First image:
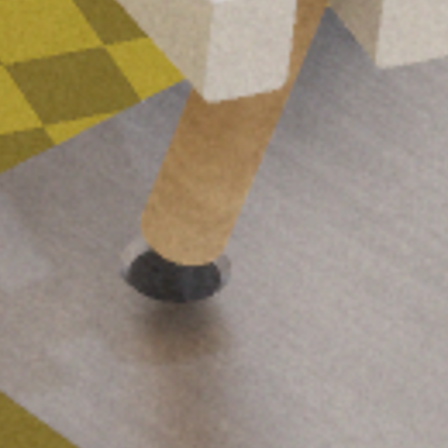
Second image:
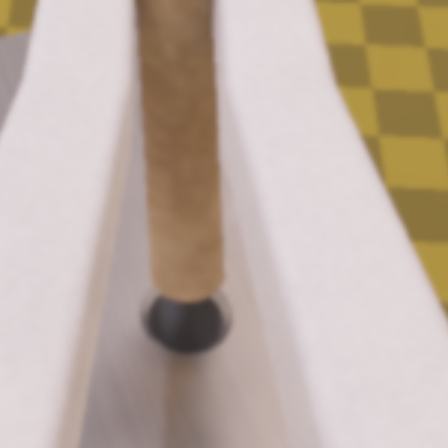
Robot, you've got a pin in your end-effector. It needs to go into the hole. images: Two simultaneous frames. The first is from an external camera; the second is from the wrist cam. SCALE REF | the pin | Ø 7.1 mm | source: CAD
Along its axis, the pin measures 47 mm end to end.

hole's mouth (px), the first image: (174, 267)
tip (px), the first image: (182, 233)
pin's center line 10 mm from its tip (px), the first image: (215, 152)
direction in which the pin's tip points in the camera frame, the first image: [-0.25, 0.64, 0.72]
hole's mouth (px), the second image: (186, 314)
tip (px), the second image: (188, 280)
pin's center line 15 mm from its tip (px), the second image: (181, 142)
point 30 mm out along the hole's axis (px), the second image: (205, 90)
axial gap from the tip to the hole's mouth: 4.0 mm
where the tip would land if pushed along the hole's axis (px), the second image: (185, 306)
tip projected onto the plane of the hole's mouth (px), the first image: (179, 273)

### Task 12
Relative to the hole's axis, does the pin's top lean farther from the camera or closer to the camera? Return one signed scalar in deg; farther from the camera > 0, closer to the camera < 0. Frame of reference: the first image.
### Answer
-12

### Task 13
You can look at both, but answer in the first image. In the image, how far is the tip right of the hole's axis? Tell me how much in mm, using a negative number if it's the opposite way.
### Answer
+0.4

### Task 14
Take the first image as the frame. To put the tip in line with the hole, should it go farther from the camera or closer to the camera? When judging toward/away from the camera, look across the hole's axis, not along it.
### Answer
farther
